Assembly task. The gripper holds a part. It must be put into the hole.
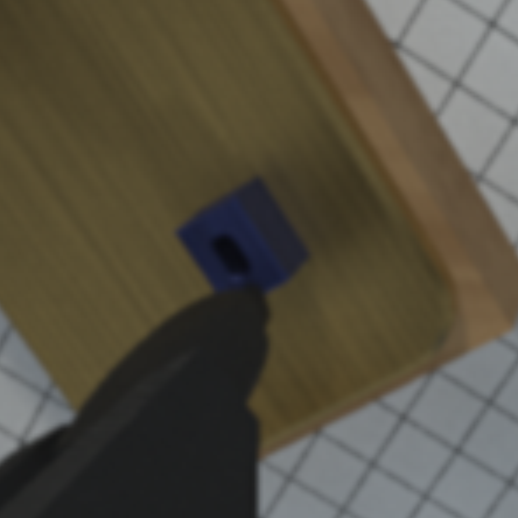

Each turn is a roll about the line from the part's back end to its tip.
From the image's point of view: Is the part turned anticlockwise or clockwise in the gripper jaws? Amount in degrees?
16° clockwise
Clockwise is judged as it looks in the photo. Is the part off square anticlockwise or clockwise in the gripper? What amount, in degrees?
16° clockwise
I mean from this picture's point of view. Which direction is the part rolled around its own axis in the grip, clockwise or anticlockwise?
clockwise
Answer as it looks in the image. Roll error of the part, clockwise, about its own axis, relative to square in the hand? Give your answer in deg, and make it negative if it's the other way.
+16
